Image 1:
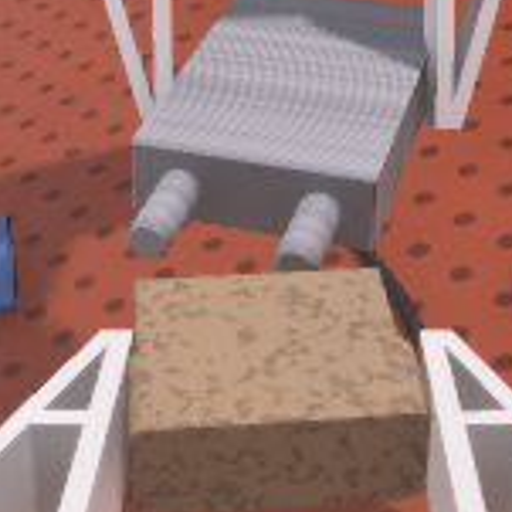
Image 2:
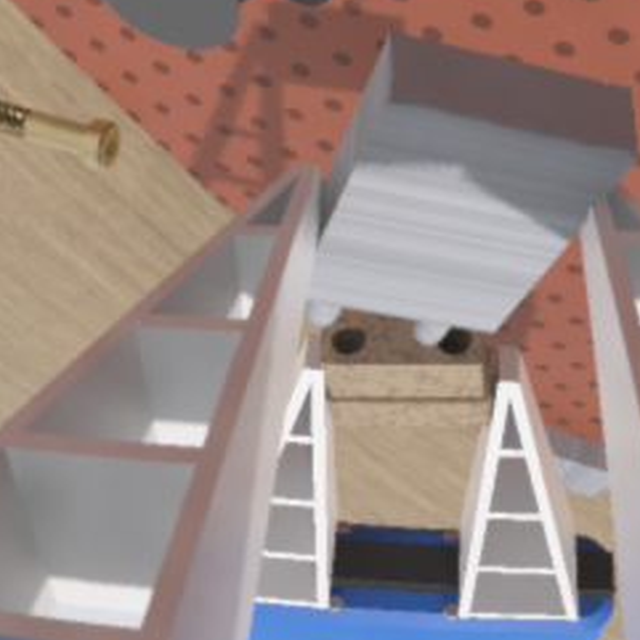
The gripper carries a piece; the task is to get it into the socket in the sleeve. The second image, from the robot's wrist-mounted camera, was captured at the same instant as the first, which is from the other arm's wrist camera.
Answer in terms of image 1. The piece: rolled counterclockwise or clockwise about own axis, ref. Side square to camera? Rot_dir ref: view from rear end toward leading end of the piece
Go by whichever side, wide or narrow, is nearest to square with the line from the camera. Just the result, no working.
Clockwise
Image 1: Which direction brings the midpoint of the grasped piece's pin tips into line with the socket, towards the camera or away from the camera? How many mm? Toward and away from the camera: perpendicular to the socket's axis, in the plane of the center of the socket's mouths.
Away, 2.0 mm
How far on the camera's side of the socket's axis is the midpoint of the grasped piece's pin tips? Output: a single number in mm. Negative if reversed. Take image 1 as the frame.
2.0
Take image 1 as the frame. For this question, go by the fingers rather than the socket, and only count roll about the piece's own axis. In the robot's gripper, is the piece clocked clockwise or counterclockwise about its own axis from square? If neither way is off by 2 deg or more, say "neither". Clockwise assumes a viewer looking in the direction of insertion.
neither
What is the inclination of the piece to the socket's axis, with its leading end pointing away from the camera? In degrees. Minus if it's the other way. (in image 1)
-3
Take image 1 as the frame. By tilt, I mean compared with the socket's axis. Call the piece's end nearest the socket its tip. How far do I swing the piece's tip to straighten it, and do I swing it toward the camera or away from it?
3°, away from the camera
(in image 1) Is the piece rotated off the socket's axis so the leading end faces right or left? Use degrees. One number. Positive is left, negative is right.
22
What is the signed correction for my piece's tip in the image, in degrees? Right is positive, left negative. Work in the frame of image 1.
22°
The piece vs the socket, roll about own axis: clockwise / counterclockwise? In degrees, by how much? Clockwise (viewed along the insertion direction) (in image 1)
0 deg
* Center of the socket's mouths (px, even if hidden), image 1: x=257, y=307
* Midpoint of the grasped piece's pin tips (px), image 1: x=219, y=255
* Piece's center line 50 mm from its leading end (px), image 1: x=306, y=93
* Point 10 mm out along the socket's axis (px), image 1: x=250, y=265
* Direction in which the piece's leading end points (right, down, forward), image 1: [-0.26, 0.57, -0.78]
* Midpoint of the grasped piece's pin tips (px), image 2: x=373, y=322
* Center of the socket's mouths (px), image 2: x=401, y=339
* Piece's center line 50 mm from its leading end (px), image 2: x=455, y=191
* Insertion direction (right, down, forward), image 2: [0.06, 0.64, 0.77]
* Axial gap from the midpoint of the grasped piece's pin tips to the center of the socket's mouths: 10.7 mm
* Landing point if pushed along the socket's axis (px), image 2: x=379, y=345
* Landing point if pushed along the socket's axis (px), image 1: x=224, y=301
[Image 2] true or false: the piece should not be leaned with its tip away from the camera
true
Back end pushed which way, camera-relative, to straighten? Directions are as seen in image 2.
Away from the camera.
